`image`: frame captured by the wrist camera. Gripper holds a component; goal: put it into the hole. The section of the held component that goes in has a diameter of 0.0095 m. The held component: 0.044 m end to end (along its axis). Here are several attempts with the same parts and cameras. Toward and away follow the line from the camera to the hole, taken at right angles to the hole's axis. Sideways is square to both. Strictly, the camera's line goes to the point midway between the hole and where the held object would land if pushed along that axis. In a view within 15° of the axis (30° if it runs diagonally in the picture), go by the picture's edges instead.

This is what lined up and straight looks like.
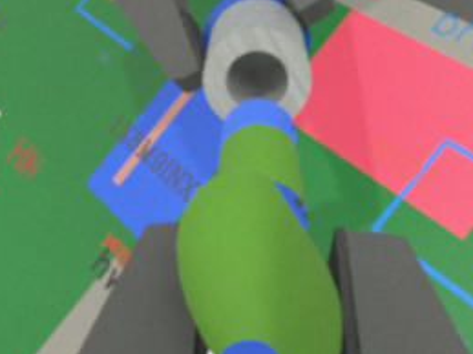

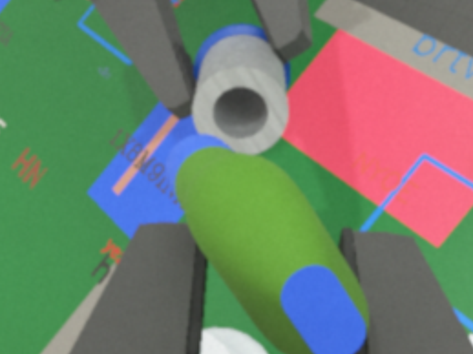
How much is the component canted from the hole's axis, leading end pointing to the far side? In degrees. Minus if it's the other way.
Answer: 14.3
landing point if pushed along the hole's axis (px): [211, 88]
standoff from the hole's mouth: 31.0 mm

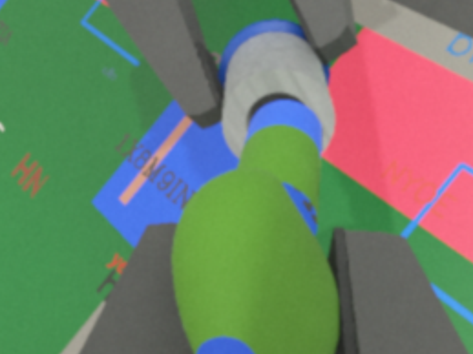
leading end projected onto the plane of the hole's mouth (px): [281, 96]
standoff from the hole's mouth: 13.6 mm

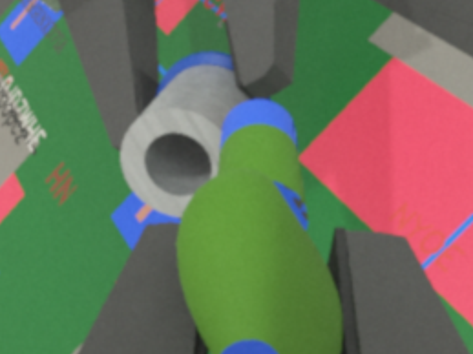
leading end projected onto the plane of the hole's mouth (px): [260, 127]
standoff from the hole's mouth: 1.8 mm

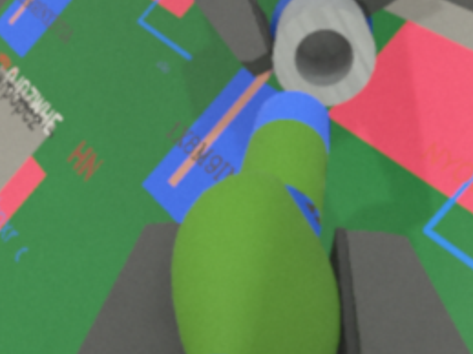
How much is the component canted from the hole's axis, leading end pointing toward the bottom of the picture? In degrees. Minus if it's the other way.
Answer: -6.8
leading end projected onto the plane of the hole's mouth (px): [295, 62]
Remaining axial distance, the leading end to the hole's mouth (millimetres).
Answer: Unclear from nearly end-on: roughly 22 to 35 mm. A look from the side would help.

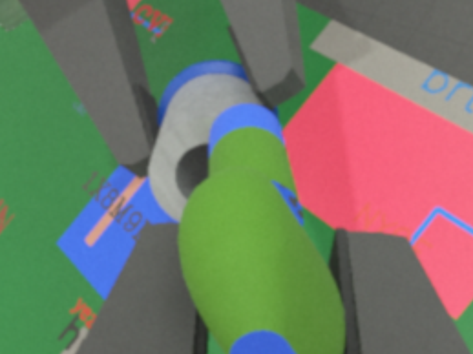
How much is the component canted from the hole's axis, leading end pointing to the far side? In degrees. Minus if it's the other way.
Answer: -0.4
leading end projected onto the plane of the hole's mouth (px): [245, 136]
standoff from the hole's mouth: 0.4 mm

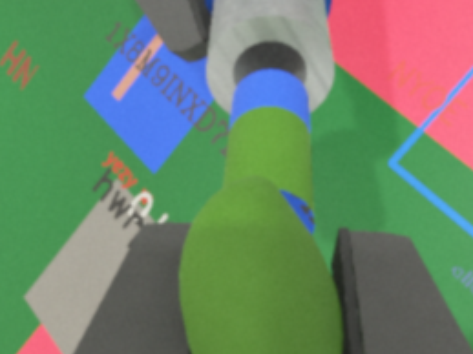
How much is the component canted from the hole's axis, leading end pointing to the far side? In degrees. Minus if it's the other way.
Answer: 0.3
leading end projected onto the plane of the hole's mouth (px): [269, 73]
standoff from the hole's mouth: 6.6 mm

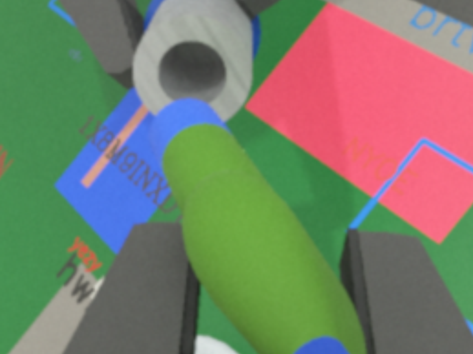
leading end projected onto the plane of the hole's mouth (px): [191, 99]
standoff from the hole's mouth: 11.7 mm
